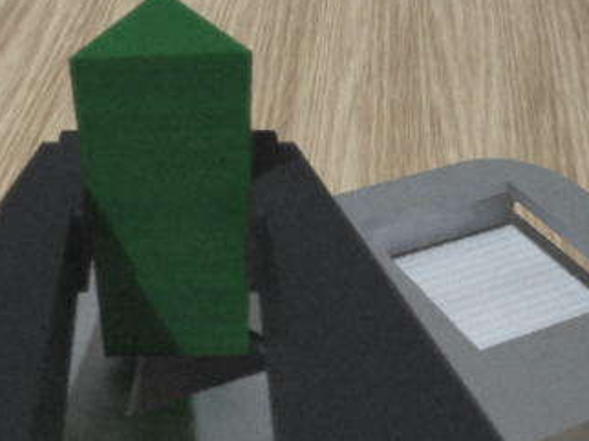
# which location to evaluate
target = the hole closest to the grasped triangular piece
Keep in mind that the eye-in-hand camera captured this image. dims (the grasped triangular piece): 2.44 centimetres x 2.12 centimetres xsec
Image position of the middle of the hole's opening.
(196,347)
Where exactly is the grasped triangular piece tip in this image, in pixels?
(176,326)
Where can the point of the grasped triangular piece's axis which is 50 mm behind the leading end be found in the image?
(162,77)
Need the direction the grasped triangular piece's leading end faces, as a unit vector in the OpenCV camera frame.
[0.04, 0.80, 0.59]
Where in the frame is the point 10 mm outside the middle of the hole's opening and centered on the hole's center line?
(197,305)
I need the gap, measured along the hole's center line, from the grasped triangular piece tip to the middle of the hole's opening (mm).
2.1 mm
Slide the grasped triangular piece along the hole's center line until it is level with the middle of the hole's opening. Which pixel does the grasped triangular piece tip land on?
(176,335)
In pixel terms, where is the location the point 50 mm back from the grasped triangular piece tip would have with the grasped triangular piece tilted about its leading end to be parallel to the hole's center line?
(181,73)
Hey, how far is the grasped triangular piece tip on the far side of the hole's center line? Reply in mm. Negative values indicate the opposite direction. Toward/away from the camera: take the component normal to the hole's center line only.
3.0
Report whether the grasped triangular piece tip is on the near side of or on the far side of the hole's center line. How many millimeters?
far side, 3.0 mm
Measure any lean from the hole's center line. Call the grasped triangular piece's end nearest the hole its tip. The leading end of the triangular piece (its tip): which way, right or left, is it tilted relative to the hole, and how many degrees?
Right, 3°
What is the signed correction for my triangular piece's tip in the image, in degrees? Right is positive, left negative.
-3°
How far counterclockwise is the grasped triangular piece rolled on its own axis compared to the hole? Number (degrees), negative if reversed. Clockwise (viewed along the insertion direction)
-23
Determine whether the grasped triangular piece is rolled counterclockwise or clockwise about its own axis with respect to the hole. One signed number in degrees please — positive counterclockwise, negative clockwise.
-23
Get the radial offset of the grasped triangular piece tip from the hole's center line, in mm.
4.7 mm
